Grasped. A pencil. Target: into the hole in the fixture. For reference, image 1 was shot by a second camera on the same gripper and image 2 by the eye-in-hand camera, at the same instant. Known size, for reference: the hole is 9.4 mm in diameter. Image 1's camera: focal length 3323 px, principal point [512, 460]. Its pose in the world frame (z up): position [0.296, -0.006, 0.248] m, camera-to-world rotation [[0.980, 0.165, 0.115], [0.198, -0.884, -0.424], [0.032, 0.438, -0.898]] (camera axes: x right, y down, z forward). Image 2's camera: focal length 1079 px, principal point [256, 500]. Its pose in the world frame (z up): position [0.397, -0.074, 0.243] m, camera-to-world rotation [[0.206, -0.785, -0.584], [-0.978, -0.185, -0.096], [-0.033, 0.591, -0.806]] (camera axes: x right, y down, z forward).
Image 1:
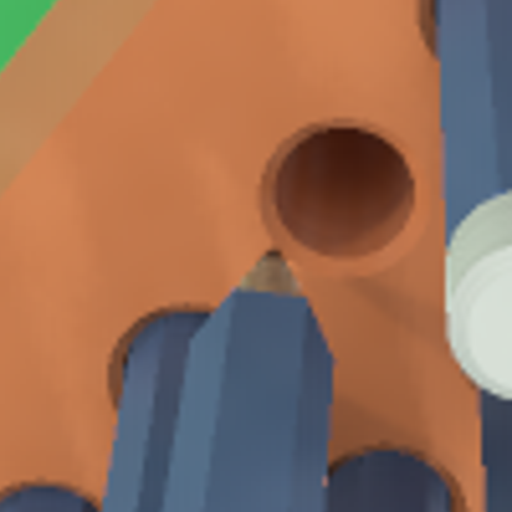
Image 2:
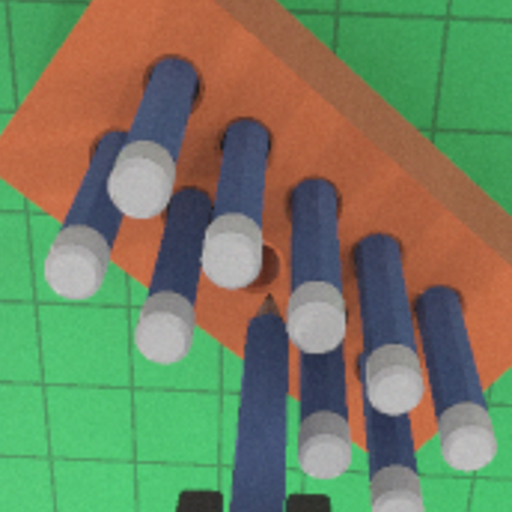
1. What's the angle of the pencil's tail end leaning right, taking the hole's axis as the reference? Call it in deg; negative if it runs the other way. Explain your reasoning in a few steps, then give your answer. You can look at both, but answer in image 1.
Leading end at [274, 254]
30 mm back along its center line: [251, 449]
If it were straight, that would be at [257, 452]
The difference has a component of 6.3 px left
At about 17.31 px/mm, that's 6.3 / 17.31 = 0.4 mm
Its tail end leans asin(0.4 / 30) = 1° that way, so its leading end points right
So: -1
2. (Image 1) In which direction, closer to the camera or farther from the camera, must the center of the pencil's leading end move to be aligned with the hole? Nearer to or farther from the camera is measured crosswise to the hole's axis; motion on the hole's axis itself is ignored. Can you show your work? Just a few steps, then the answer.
Image 1: leading end at [274, 254], hole at [344, 199]
Image 2: leading end at [269, 295], hole at [257, 267]
Let g be the gap along the axis, d the offset away from image 1's camera, and s the offset to the right in image 1
s ≈ -4.4 mm
In image 1 it looks 3.8 mm out along the axis: 0.37 g + 0.93 d + 0.03 s = 3.8
In image 2 it looks 5.3 mm out along the axis: 0.41 g + 0.02 d - 0.91 s = 5.3
Solving: g = 3.0 mm, d = 3.0 mm
So: closer
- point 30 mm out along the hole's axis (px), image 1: [337, 388]
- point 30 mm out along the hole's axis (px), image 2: [251, 338]
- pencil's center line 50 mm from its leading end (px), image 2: [261, 434]
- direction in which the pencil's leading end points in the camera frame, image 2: [0.04, -0.60, 0.80]
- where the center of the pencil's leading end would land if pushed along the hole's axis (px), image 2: [270, 289]
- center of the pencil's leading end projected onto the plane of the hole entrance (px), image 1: [275, 237]
